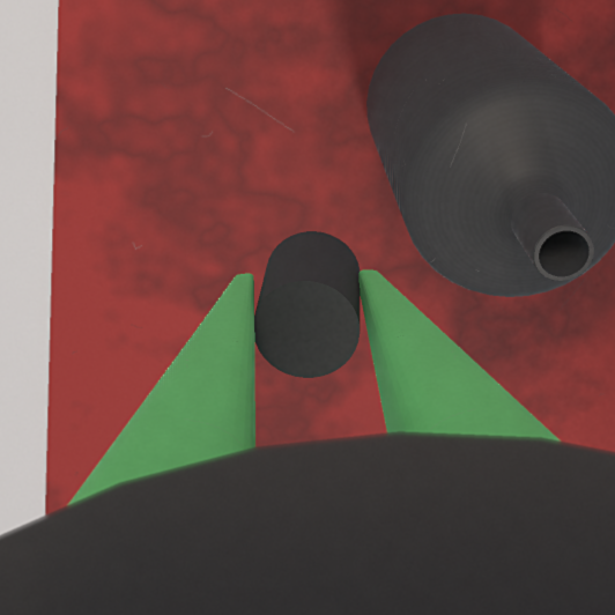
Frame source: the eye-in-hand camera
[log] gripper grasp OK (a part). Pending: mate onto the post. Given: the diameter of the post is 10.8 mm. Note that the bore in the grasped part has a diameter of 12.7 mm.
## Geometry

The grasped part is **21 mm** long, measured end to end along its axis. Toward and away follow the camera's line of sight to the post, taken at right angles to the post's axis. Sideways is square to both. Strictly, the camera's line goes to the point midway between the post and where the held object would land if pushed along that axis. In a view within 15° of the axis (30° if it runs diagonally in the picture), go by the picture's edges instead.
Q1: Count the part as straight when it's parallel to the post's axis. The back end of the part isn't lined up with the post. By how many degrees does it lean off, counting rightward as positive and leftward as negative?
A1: -5°

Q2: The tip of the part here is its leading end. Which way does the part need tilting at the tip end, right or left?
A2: Left

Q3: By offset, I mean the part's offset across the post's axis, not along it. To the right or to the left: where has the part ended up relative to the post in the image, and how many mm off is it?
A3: To the left, 40.1 mm

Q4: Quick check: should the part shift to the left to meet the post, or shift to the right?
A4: It should shift to the right.

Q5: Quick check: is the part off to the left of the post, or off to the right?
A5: It's off to the left.

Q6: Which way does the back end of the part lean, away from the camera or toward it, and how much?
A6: Toward the camera, 4 degrees.

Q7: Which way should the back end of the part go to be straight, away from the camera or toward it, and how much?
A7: Away from the camera, 4 degrees.

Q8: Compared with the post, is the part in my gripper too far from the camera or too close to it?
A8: It's too close to the camera.

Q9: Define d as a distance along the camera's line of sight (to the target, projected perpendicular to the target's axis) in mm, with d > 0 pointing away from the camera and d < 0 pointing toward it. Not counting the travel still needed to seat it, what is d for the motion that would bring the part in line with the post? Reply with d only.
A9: 18.6
